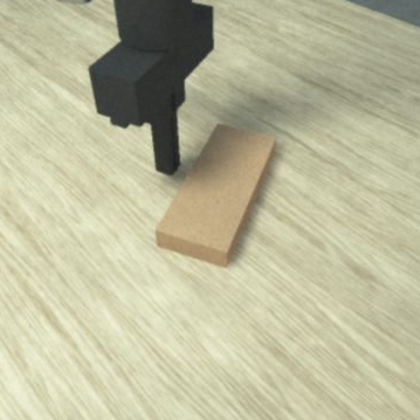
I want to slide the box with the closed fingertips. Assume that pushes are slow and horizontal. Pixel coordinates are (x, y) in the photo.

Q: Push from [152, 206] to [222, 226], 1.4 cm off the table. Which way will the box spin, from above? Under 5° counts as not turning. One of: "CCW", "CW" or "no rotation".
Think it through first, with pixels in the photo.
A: In the photo, it goes mostly right.
The center of mass is at [221, 187].
The push's line passes below the center of mass.
Pushing right, below the center of mass, turns it counterclockwise.
Answer: CCW
